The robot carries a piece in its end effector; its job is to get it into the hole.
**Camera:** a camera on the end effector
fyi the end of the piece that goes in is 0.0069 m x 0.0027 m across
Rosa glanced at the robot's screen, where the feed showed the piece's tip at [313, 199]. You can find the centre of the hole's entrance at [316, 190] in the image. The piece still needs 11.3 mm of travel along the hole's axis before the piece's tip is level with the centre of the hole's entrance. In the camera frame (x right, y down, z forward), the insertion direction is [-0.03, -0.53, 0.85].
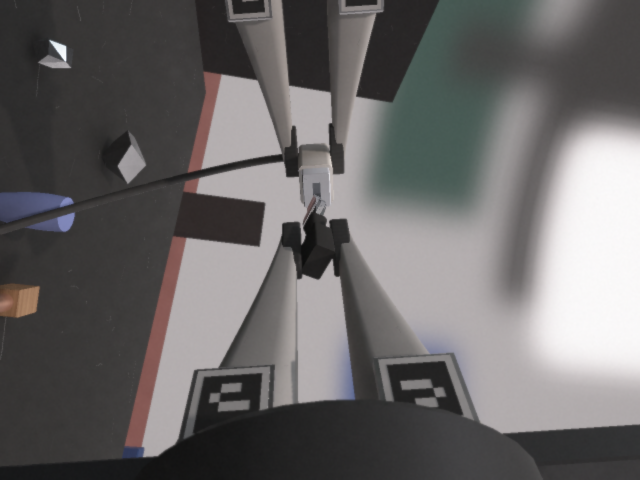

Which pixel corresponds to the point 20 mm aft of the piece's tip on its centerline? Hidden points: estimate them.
[314, 224]

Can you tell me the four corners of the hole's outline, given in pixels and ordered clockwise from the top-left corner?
[312, 183], [320, 182], [321, 198], [313, 199]

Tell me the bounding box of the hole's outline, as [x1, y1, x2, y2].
[312, 182, 321, 199]

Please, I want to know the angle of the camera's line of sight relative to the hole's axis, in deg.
26

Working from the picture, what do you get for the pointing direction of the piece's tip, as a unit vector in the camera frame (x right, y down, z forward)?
[-0.03, -0.53, 0.85]

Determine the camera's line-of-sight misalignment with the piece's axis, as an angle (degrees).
27

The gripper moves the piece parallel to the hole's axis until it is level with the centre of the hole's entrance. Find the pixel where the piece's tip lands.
[312, 187]

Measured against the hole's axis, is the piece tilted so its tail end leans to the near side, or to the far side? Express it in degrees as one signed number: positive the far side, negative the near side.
0

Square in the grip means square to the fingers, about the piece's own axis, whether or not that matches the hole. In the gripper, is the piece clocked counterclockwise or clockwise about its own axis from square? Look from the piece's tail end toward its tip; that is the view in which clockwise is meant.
Clockwise

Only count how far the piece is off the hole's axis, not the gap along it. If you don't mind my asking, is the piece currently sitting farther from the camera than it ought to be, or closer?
closer

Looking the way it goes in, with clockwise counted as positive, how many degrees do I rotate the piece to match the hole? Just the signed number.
-29

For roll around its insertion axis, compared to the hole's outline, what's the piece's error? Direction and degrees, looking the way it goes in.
Clockwise 29°

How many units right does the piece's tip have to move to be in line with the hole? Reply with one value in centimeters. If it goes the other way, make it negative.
+0.17

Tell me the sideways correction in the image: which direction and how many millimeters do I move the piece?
Right, 1.7 mm

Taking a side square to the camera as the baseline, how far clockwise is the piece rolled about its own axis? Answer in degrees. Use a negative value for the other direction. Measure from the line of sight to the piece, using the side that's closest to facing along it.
+29
